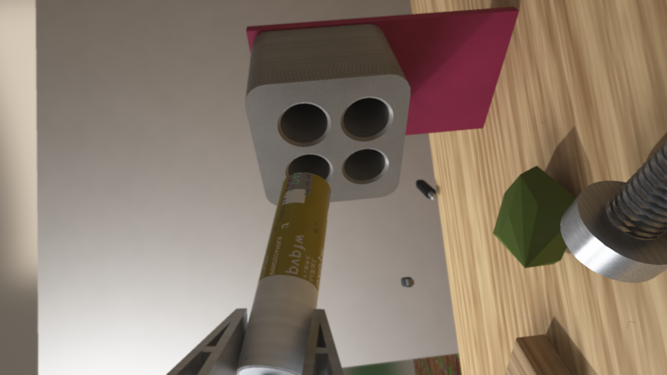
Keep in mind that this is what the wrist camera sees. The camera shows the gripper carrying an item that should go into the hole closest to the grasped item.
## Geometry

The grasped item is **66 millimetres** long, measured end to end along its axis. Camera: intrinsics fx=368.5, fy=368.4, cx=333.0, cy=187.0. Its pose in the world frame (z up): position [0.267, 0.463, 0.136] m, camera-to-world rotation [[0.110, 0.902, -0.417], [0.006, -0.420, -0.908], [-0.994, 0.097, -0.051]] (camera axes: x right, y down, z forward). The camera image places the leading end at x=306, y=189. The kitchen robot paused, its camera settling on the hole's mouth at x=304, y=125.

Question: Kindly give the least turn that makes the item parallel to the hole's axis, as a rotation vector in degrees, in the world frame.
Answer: [-4, 10, 2]
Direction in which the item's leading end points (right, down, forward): [0.09, -0.73, 0.67]
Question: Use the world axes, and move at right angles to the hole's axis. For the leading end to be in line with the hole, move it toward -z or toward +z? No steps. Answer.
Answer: -z
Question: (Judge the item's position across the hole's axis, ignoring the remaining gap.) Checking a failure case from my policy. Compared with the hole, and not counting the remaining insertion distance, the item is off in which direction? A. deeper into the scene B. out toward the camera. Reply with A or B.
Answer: A
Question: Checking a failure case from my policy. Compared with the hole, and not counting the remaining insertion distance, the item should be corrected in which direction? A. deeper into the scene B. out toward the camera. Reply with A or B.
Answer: B
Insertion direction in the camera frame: [-0.10, -0.70, 0.71]
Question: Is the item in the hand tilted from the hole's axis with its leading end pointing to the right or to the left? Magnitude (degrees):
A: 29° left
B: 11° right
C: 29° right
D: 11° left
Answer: B
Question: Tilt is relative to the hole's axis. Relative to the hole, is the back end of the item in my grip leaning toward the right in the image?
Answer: No
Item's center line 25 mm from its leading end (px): x=296, y=245
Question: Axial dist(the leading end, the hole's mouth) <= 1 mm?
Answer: No
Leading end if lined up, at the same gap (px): x=308, y=177
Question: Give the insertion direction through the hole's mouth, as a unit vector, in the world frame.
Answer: [-0.94, -0.35, 0.00]
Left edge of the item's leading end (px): x=282, y=187
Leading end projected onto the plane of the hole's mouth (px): x=302, y=136
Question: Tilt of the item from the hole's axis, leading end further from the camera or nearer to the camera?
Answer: Nearer
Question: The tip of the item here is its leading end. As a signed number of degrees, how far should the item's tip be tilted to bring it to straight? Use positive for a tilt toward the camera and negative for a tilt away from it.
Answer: -3°
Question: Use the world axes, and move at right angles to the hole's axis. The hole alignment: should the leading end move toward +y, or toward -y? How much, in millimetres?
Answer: 5 mm +y
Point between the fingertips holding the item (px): x=280, y=328
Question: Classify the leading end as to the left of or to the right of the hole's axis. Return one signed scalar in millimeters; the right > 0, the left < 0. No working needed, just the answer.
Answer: -1
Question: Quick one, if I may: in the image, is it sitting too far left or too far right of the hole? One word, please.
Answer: left
